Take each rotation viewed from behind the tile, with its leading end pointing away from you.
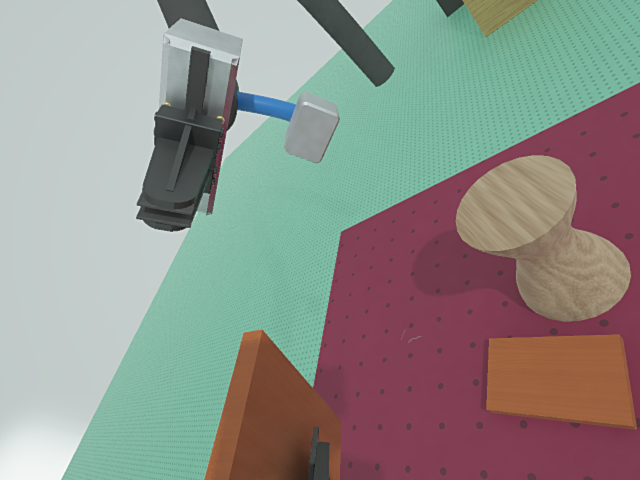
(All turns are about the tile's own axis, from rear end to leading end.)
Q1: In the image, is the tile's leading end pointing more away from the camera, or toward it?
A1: Away

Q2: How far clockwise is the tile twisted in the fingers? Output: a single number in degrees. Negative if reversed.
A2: -23
